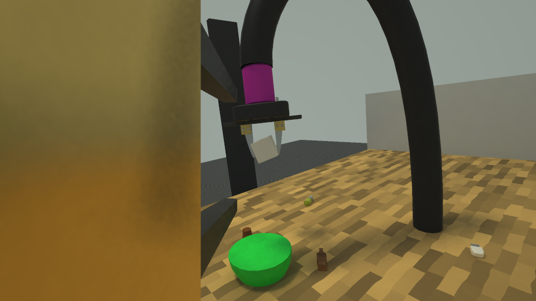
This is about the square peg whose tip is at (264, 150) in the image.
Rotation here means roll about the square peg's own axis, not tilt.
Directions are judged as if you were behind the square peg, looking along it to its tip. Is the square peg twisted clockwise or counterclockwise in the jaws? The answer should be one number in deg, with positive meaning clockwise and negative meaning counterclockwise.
17
